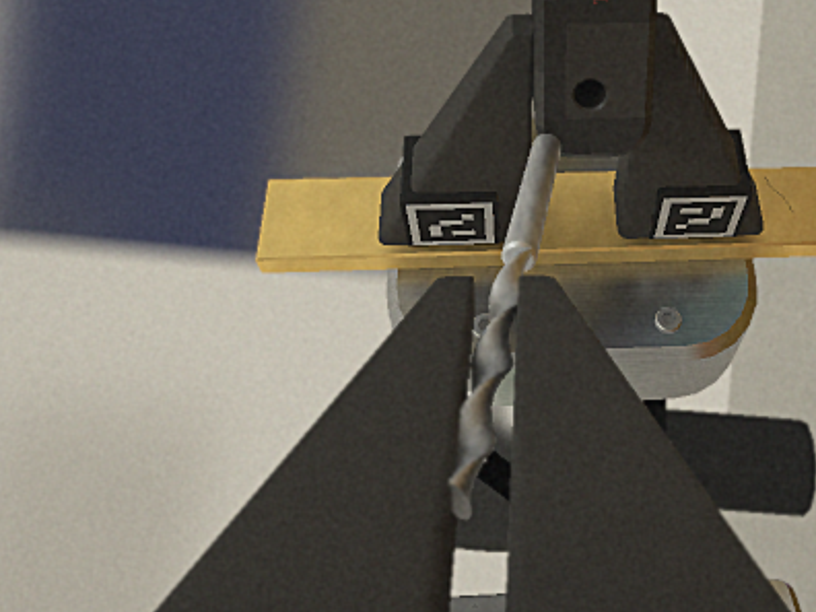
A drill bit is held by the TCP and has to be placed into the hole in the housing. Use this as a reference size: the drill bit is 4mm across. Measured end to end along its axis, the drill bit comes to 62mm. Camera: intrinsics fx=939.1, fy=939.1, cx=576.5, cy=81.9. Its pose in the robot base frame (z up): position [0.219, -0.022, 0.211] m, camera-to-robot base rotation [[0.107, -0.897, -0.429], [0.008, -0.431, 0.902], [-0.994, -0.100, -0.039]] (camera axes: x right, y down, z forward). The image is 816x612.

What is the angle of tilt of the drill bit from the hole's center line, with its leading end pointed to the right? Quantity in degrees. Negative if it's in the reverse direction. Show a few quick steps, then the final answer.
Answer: Leading end at [547, 145]
50 mm back along its center line: [483, 398]
If it were straight, that would be at [571, 397]
The difference has a component of 87.3 px to the left
At about 11.04 px/mm, that's 87.3 / 11.04 = 7.9 mm
Its back end leans asin(7.9 / 50) = 9° that way, so its leading end points to the right
So: 9
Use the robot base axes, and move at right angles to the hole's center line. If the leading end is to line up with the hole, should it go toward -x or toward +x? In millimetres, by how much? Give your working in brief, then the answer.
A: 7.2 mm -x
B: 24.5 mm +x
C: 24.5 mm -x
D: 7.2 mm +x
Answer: Move to the right ≈ 6.9 mm, along [0.23, 0.08, -0.97]
Move away from the viewer ≈ -5.8 mm, along [-0.97, -0.03, -0.24]
x: 6.9 × 0.23 + -5.8 × -0.97 = 7.2 mm
So: D
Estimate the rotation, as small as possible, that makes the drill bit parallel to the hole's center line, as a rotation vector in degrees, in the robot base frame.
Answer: [9, 0, 1]
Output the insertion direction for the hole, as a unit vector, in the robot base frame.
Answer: [-0.05, 1.00, 0.08]
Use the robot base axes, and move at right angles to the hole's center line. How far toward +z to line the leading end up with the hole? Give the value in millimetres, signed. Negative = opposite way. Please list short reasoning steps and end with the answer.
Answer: Move to the right ≈ 6.9 mm, along [0.23, 0.08, -0.97]
Move away from the viewer ≈ -5.8 mm, along [-0.97, -0.03, -0.24]
z: 6.9 × -0.97 + -5.8 × -0.24 = -5.3 mm
So: -5.3
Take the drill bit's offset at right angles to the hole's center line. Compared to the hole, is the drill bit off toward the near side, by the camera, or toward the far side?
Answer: Toward the far side, 5.8 mm.
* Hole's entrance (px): [590, 95]
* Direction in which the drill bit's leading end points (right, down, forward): [0.09, -0.40, 0.91]
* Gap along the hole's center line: 1.8 mm
